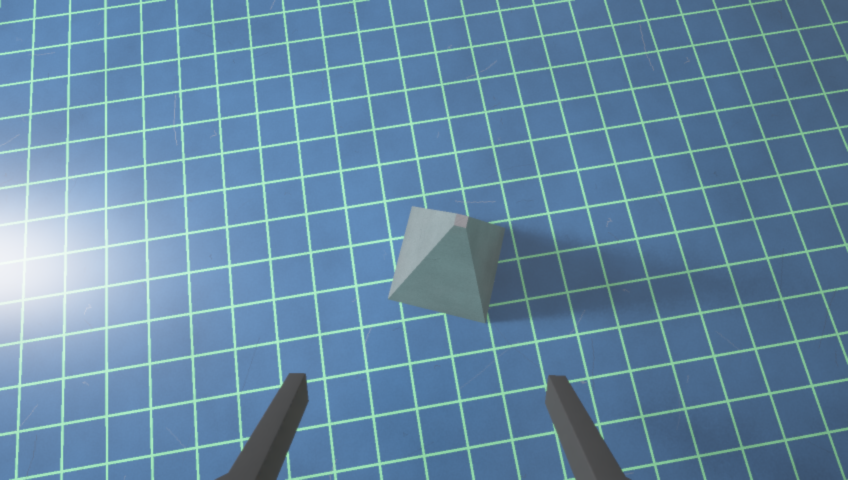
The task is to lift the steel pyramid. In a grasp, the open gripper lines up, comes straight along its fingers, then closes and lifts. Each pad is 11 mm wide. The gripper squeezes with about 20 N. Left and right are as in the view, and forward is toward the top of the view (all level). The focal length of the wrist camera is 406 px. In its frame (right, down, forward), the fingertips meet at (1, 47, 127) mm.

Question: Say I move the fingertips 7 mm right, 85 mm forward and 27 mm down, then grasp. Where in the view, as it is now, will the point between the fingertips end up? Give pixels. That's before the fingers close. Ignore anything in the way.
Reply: (442, 167)

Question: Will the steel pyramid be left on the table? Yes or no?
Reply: Yes
